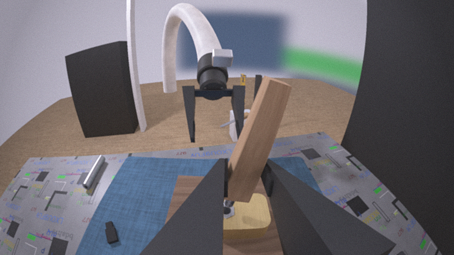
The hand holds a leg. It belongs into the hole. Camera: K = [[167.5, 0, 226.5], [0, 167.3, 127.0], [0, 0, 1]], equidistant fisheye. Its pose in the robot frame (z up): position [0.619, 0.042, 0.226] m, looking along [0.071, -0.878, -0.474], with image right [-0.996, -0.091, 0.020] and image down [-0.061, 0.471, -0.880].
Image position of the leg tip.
[228, 204]
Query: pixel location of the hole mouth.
[226, 210]
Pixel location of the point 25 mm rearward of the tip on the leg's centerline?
[235, 188]
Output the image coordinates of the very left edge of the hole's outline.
[220, 210]
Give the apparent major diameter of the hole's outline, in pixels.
10
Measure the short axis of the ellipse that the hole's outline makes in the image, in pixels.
8
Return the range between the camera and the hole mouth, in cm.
18.3 cm
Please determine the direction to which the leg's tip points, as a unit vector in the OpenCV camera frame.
[-0.26, 0.87, 0.43]
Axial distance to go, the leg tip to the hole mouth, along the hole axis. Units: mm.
12.6 mm
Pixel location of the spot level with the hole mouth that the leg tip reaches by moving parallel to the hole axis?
[228, 210]
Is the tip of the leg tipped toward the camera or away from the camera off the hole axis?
Toward
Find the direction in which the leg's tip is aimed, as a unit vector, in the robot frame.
[0.23, 0.06, -0.97]
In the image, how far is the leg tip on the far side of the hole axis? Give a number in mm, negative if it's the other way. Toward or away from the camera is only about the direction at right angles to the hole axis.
-0.6
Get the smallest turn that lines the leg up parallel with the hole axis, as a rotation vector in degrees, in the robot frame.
[-3, 13, 0]
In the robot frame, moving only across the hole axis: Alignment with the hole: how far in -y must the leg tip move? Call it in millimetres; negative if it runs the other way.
0.4
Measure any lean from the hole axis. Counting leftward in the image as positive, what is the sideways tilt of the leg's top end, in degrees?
-14°
